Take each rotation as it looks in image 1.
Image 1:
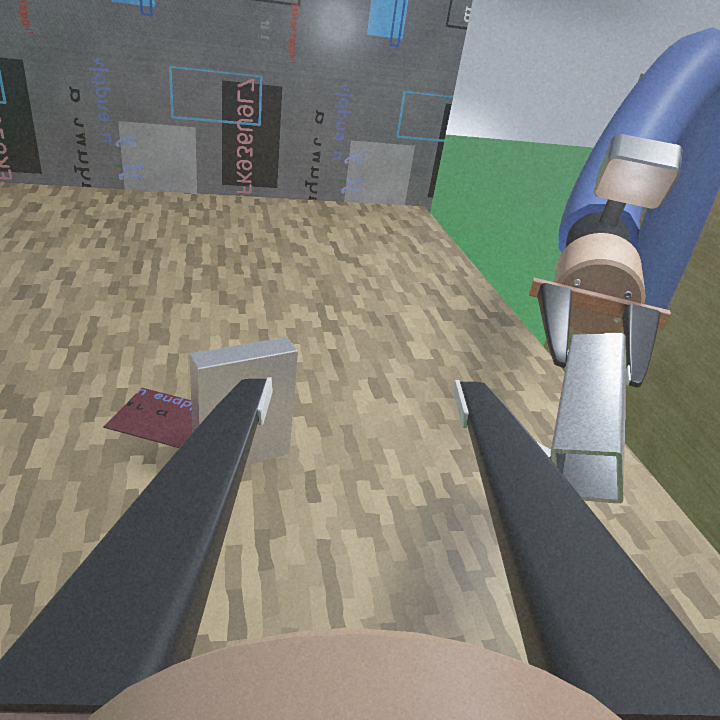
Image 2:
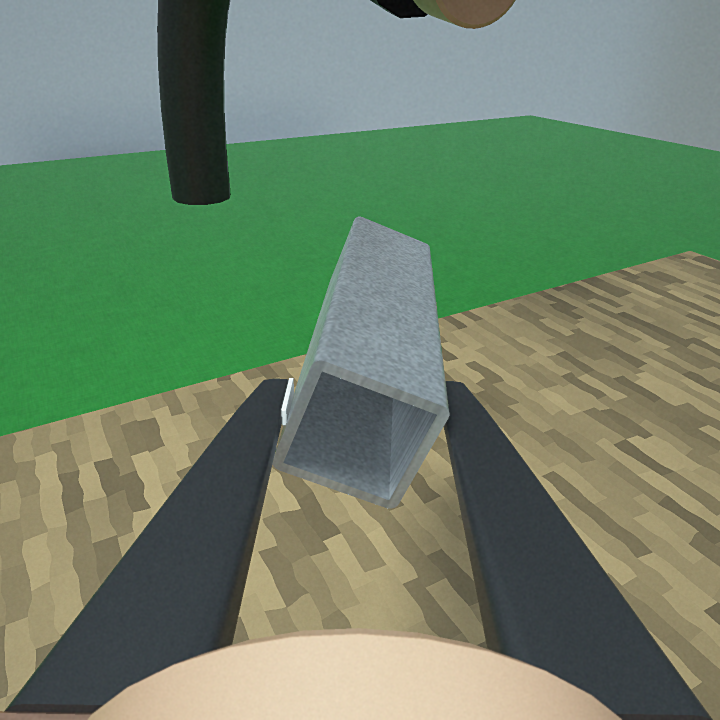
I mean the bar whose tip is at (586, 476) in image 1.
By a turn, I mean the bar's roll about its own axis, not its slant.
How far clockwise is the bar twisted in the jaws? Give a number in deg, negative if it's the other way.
-21
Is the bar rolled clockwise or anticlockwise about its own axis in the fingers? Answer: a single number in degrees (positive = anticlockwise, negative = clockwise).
21
